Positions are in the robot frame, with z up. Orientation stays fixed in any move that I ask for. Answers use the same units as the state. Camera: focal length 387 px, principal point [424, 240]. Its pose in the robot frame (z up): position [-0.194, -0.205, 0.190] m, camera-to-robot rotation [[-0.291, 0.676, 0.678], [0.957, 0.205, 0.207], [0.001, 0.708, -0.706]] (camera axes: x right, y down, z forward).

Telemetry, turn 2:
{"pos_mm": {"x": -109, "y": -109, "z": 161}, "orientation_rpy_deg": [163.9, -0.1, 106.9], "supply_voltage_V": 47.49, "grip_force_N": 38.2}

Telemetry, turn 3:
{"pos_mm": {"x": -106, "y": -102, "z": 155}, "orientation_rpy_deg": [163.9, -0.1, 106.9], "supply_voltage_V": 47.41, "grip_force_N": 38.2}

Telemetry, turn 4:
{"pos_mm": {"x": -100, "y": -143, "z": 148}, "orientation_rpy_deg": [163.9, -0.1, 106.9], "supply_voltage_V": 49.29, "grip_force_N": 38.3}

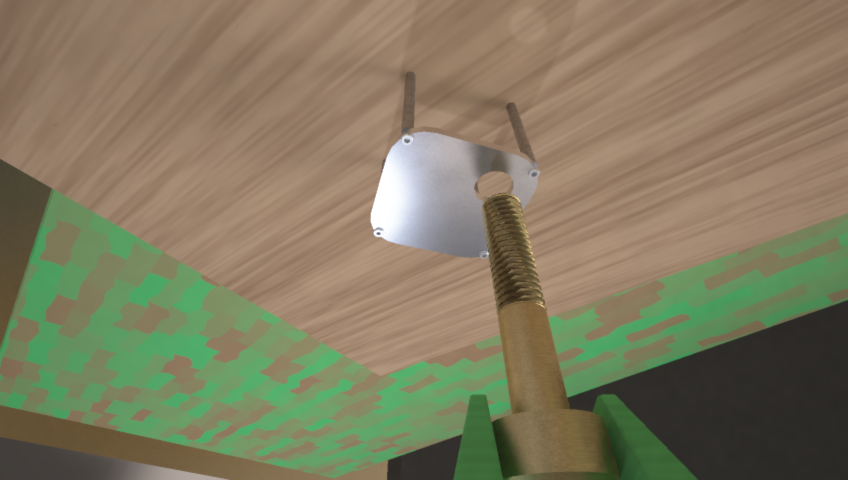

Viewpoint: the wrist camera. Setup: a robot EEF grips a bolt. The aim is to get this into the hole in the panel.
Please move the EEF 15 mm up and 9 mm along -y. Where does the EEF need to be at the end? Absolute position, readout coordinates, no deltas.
{"x": -100, "y": -152, "z": 163}

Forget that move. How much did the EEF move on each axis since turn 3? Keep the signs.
{"x": 6, "y": -41, "z": -7}

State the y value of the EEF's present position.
-143

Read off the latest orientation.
[163.9, -0.1, 106.9]
